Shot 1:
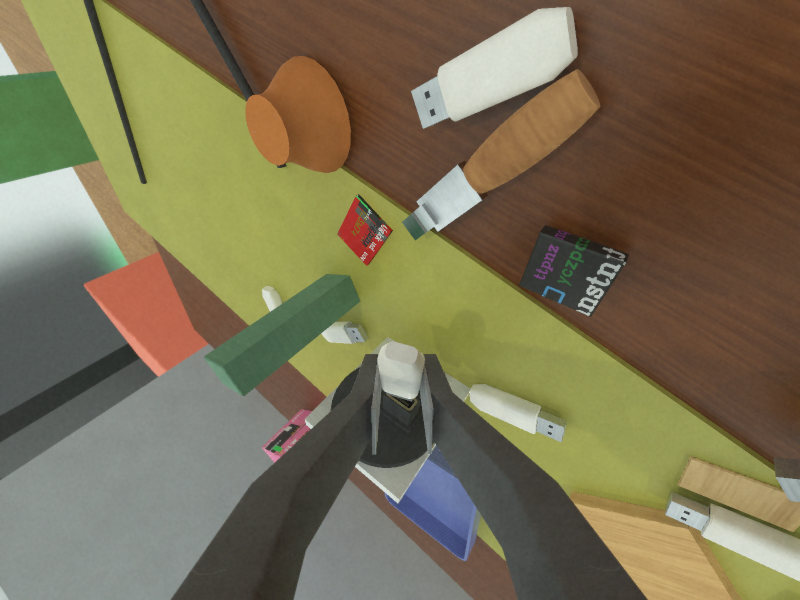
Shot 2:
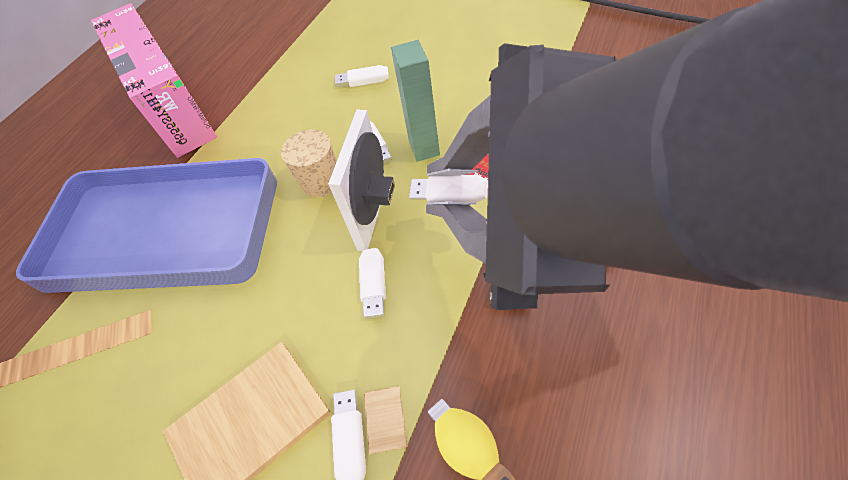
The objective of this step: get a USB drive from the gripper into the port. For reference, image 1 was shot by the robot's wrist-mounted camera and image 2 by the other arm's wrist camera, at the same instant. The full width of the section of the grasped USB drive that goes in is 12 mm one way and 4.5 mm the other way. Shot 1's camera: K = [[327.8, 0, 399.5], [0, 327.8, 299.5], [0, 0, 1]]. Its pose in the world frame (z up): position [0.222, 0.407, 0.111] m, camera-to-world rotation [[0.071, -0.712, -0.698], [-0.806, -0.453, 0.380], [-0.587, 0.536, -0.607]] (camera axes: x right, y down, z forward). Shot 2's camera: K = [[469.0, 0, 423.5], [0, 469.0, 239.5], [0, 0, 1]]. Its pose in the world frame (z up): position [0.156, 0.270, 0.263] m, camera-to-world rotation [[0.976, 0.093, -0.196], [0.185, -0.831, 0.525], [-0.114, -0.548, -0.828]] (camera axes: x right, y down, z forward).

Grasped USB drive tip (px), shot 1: (400, 393)
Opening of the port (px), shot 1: (401, 397)
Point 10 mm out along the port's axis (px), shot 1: (403, 386)
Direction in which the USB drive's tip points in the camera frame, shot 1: [0.00, 0.52, 0.86]
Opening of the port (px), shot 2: (391, 191)
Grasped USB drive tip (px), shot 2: (411, 189)
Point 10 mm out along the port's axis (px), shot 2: (406, 192)
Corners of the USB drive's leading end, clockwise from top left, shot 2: (411, 179), (414, 181), (411, 200), (408, 197)
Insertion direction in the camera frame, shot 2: [-0.98, -0.09, 0.20]
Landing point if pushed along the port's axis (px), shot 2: (388, 187)
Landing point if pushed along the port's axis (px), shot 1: (398, 408)

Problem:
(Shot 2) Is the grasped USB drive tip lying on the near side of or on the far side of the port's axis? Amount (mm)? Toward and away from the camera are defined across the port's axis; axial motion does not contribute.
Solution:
6 mm to the near side

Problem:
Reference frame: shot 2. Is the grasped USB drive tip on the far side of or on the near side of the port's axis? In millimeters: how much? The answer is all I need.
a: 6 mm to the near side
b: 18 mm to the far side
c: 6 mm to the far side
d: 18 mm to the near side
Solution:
a

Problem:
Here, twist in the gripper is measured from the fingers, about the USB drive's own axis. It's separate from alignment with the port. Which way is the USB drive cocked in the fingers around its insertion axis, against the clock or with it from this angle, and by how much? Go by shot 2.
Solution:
With the clock, 17°

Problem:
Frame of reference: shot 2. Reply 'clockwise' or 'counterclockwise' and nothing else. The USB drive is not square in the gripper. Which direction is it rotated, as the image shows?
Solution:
clockwise

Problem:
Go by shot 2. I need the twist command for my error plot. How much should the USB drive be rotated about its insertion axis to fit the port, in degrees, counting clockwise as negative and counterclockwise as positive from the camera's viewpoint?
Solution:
-20°

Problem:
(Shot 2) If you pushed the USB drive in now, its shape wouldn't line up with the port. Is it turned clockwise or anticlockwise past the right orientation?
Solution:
It's turned anticlockwise past it.

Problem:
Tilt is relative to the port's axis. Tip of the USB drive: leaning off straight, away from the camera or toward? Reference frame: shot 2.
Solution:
Away

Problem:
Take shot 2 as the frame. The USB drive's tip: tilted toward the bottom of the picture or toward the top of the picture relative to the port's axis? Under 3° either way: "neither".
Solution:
Down

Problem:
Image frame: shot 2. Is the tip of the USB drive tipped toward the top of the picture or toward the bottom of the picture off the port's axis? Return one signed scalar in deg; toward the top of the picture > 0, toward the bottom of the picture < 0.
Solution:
-4

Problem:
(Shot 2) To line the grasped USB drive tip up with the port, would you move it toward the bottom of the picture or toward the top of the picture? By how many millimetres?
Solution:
2 mm down

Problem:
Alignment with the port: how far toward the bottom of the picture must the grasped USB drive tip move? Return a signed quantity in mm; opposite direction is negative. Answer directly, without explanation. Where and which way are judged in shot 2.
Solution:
2
